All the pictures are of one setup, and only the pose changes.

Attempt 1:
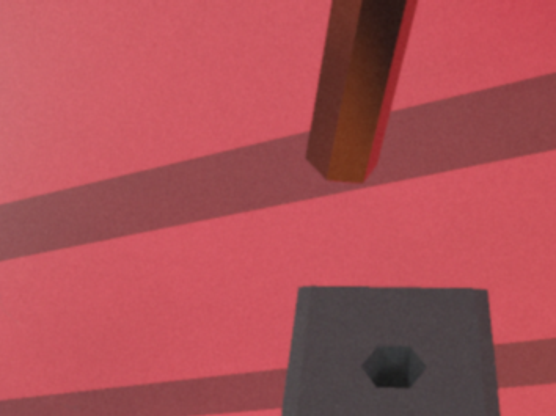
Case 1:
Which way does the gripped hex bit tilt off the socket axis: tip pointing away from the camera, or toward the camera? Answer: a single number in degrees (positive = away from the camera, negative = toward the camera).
3.6

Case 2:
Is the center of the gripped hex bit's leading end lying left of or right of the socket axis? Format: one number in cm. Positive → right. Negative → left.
-0.4

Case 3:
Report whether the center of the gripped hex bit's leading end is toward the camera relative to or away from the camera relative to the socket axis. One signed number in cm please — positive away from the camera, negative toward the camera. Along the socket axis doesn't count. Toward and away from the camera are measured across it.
0.1

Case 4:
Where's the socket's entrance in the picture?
(393, 366)

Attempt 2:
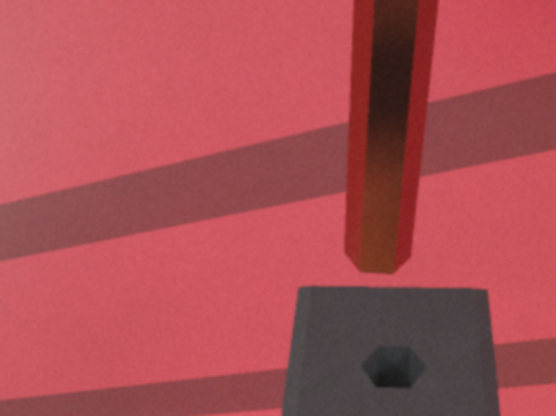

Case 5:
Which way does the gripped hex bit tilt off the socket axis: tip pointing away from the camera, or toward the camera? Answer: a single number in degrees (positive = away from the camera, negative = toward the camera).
-2.4

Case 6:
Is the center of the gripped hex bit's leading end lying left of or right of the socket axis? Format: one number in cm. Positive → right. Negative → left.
-0.2

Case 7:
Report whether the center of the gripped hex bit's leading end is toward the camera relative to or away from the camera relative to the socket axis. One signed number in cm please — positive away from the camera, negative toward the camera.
0.0

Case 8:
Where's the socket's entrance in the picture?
(393, 366)

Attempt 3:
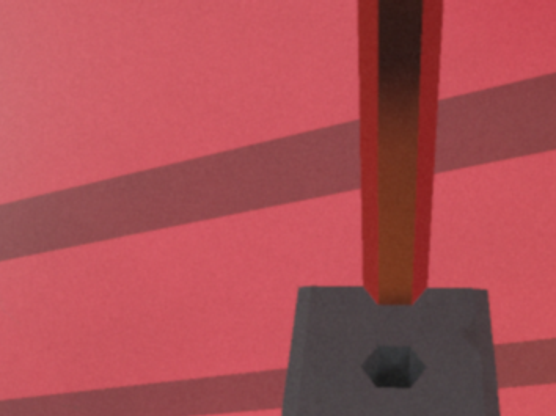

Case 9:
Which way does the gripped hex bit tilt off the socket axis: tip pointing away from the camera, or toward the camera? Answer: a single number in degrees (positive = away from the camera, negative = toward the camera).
0.0

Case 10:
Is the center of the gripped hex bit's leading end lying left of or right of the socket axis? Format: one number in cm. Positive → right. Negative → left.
0.0

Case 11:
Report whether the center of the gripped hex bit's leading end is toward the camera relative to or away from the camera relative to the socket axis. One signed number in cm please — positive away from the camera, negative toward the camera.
0.0

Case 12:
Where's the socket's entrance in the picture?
(393, 366)

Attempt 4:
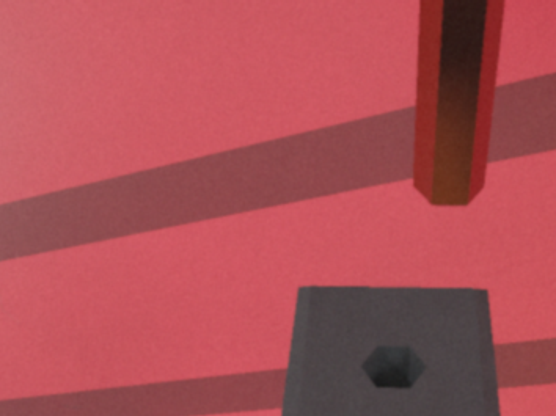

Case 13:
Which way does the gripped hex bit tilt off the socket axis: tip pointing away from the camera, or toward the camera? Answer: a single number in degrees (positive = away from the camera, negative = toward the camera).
0.2

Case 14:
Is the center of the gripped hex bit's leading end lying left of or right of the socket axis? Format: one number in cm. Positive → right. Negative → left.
0.4

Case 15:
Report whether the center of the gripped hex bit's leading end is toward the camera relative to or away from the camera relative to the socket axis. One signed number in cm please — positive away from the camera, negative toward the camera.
0.1

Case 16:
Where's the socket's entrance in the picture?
(393, 366)

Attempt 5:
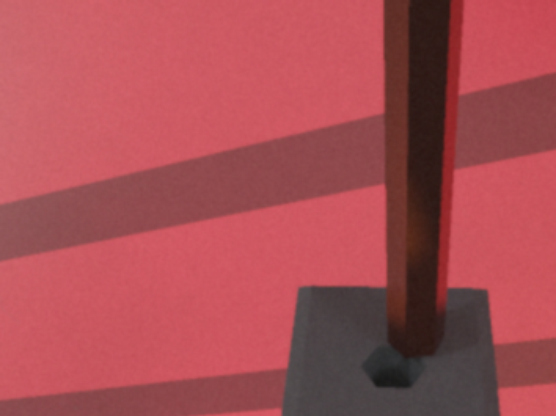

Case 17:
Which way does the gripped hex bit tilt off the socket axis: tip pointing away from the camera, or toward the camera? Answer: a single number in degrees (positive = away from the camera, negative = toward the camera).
0.5

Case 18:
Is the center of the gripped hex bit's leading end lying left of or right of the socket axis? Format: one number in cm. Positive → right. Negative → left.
0.2

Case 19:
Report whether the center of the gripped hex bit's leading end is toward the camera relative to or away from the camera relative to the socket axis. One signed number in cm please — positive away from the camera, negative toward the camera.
0.3

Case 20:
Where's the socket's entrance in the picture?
(393, 366)

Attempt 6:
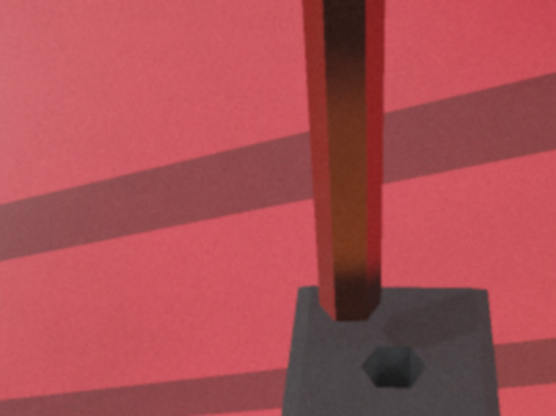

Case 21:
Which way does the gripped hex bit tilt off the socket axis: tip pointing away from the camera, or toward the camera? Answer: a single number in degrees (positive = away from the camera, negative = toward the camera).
0.5

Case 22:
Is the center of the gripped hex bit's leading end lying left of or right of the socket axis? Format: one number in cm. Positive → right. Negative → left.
-0.4

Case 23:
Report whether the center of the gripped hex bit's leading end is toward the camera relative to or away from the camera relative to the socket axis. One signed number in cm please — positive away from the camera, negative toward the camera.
0.3

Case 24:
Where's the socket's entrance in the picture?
(393, 366)

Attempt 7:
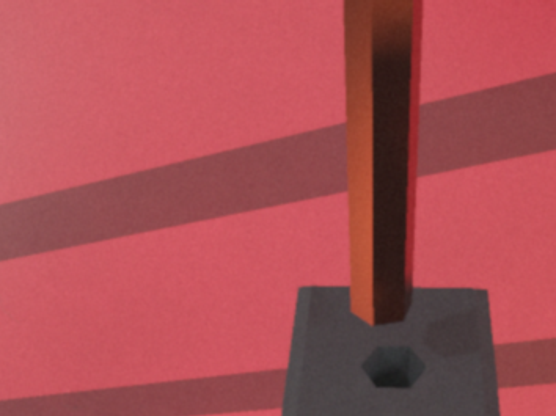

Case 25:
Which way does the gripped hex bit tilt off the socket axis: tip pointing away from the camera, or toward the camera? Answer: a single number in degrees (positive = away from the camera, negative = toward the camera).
-4.1

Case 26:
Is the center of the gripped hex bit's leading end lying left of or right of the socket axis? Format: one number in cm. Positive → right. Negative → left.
-0.1

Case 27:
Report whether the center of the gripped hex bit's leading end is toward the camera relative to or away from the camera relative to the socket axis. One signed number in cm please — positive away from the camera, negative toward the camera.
0.1

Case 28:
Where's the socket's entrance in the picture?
(393, 366)

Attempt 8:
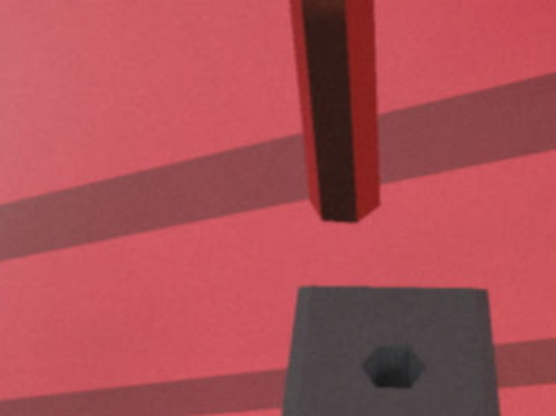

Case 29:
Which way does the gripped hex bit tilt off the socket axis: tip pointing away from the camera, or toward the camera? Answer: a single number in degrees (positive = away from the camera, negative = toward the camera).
-0.9

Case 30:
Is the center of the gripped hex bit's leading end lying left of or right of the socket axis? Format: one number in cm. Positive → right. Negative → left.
-0.4

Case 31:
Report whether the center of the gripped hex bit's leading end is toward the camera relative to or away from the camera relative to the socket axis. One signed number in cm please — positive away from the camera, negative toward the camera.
0.0

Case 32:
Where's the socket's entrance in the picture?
(393, 366)
